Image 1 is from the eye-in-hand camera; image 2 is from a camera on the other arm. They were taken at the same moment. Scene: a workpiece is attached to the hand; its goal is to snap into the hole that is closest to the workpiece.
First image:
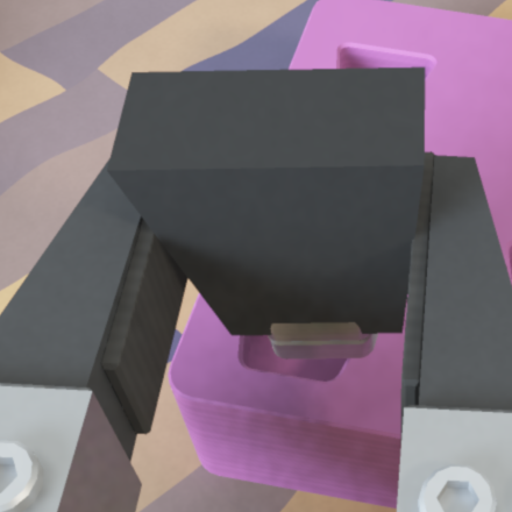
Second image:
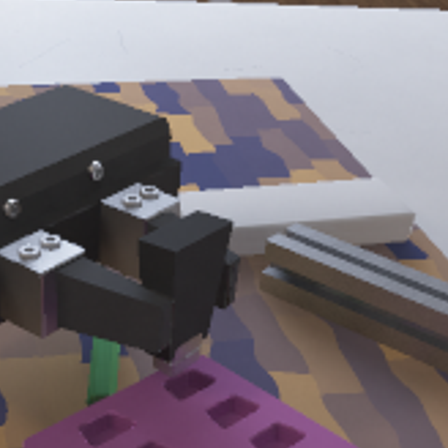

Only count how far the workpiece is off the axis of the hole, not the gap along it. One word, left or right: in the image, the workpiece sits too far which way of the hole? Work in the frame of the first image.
right
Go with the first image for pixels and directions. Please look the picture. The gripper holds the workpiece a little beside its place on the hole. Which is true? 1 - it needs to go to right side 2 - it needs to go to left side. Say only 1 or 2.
2
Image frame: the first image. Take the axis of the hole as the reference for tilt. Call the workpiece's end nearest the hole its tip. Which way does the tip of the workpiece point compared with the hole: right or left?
Right
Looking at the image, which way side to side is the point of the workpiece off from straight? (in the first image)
Right
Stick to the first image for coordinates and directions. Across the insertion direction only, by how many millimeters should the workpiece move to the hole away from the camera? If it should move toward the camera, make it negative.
+3.3 mm
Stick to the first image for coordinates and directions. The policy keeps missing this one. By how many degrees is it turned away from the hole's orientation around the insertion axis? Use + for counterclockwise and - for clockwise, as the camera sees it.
10°
